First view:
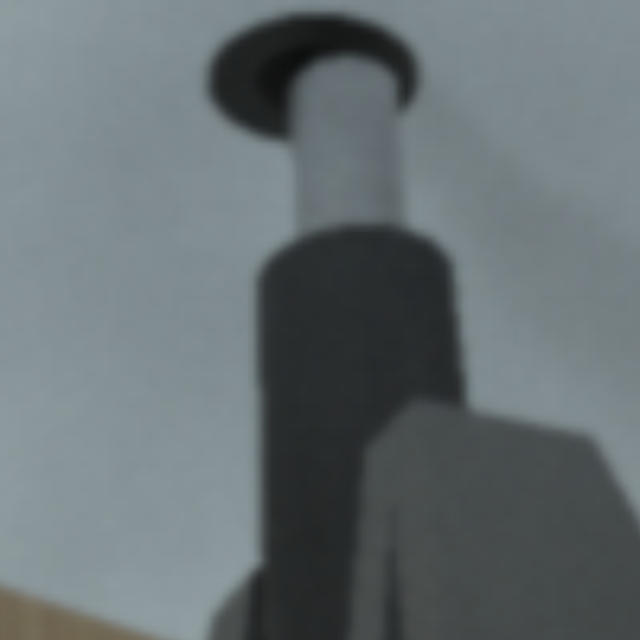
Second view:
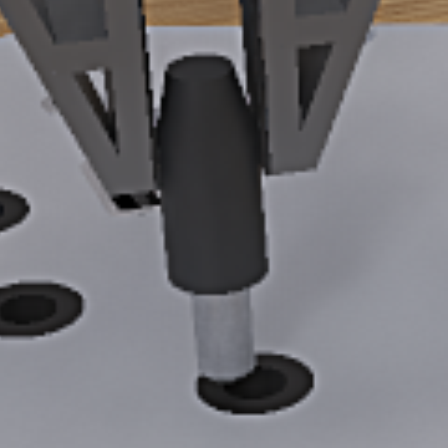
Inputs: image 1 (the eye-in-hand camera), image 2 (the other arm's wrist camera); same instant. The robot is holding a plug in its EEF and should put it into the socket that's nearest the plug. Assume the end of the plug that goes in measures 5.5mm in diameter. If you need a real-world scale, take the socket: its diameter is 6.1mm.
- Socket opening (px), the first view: (313,80)
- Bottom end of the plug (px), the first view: (342,78)
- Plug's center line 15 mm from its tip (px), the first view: (360,365)
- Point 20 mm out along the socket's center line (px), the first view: (317,474)
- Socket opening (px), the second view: (255,383)
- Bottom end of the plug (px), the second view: (227,372)
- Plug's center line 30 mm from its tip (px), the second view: (201,88)
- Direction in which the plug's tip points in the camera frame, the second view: [0.00, 0.90, 0.44]
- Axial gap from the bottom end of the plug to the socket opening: 0.1 cm
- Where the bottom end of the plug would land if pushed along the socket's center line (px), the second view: (228,384)
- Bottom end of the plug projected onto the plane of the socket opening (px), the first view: (342,55)

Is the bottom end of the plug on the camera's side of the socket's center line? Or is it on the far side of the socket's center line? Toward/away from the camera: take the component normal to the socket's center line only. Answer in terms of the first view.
Camera's side

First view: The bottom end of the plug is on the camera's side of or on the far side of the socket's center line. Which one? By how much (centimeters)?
Camera's side, 0.2 cm

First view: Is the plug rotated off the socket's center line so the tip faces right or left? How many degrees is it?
Left, 2°

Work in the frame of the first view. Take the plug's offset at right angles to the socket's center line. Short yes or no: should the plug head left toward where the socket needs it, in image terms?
Yes
